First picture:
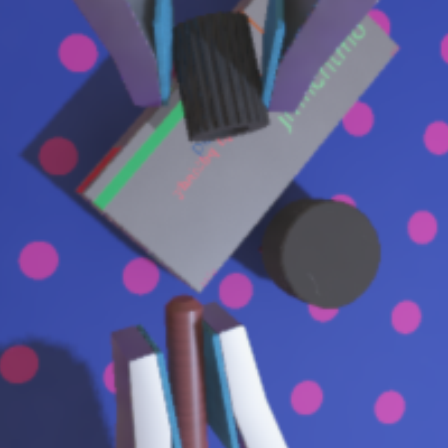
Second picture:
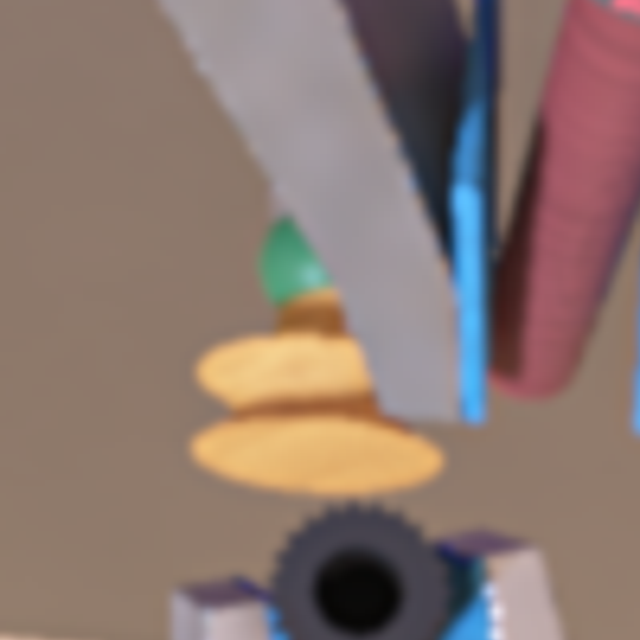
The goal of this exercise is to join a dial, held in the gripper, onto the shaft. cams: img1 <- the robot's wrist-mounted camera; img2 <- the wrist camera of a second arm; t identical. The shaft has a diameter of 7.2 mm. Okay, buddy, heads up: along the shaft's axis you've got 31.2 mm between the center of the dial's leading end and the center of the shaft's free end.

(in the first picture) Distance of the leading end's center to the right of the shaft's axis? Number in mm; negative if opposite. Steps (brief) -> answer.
Leading end at [229, 132], shaft at [182, 298]
Gap along the axis ≈ 31.2 mm
Pushed straight on, it lands at [234, 301]
Its miss has a component of 51.4 px to the right
Scale that way ≈ 5.38 px/mm
Offset = 51.4 / 5.38 = 9.6 mm
Answer: +9.6
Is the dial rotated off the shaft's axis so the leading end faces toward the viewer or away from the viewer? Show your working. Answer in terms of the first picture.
If it were straight, the dial would be seen about 84° from end-on
It's seen about 99° from end-on
Its back end leans 99 - 84 = 15° away from the viewer, so its leading end points toward the viewer
Answer: Toward
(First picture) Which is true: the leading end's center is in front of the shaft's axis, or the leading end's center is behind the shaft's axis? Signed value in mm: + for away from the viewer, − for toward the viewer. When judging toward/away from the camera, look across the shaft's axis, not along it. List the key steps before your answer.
The first picture: leading end at [229, 132], shaft at [182, 298]
The second picture: leading end at [359, 591], shaft at [524, 362]
Let g be the gap along the axis, d the offset away from the first picture's camera, and s the offset to the right in the first picture
s ≈ 9.6 mm
In the first picture it looks 28.5 mm out along the axis: 0.95 g + 0.33 d - 0.01 s = 28.5
In the second picture it looks 21.3 mm out along the axis: 0.48 g - 0.75 d + 0.46 s = 21.3
Solving: g = 31.0 mm, d = -2.7 mm
Answer: -2.7
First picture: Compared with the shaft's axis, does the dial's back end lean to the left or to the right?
Left
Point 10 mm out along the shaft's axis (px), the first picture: [180, 246]
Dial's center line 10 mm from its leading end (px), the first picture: [218, 77]
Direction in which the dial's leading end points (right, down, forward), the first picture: [0.19, 0.98, -0.08]
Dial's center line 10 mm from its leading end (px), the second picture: [361, 600]
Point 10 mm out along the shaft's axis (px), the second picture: [503, 426]
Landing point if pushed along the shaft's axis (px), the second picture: [394, 421]
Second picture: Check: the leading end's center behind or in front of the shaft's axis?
In front
